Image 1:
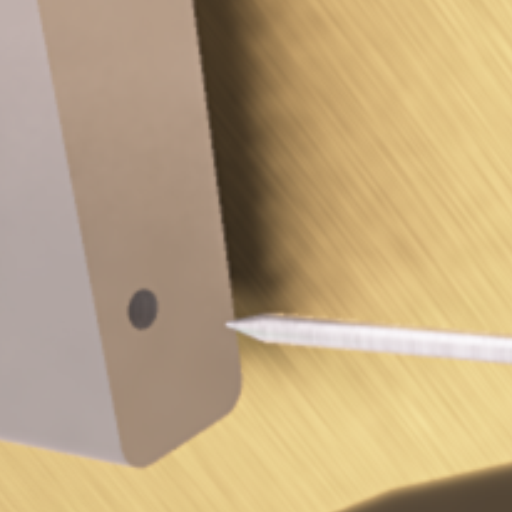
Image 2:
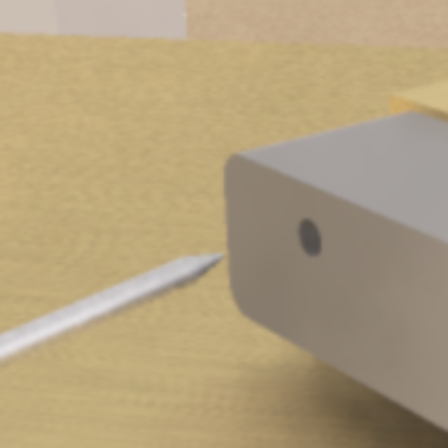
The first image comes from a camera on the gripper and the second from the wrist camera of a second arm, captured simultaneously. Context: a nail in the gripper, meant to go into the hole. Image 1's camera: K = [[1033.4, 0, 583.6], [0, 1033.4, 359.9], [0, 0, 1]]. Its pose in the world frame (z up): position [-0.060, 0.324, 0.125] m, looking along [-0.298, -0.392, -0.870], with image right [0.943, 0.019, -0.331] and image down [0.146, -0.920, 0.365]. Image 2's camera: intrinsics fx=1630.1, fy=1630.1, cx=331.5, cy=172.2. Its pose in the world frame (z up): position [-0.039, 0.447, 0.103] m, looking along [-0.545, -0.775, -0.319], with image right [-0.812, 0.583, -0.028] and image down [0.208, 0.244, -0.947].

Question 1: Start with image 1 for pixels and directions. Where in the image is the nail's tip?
(227, 324)
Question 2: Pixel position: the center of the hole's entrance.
(143, 309)
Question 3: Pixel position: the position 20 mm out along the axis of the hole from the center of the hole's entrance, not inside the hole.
(274, 328)
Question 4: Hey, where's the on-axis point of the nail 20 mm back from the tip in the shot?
(377, 337)
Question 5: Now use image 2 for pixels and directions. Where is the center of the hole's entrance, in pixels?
(310, 238)
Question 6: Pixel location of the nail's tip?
(223, 255)
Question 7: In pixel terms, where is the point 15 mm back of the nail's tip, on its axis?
(124, 298)
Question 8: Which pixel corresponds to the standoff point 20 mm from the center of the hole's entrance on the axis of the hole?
(184, 274)
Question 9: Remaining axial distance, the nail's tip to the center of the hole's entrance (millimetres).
14 mm
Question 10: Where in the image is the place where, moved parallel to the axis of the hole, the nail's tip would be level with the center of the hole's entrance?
(310, 230)
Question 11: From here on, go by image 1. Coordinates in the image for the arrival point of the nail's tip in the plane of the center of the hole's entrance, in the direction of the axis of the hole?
(136, 310)
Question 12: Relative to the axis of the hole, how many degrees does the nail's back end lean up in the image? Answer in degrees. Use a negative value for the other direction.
3
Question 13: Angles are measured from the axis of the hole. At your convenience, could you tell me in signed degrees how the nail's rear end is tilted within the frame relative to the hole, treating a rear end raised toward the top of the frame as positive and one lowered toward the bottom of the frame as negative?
+3°
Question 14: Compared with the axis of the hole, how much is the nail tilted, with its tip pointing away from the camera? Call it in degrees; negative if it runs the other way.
-7
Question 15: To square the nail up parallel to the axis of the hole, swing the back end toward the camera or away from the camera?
toward
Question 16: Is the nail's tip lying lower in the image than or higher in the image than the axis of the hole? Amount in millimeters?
0 mm
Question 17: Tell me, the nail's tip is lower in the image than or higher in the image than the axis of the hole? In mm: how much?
0 mm
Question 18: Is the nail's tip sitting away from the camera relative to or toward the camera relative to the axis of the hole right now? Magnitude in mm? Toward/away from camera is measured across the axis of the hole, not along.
toward, 1 mm
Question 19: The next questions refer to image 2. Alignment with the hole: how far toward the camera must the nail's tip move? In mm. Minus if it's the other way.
-1
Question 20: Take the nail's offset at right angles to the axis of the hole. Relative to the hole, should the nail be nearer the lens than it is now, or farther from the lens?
Farther
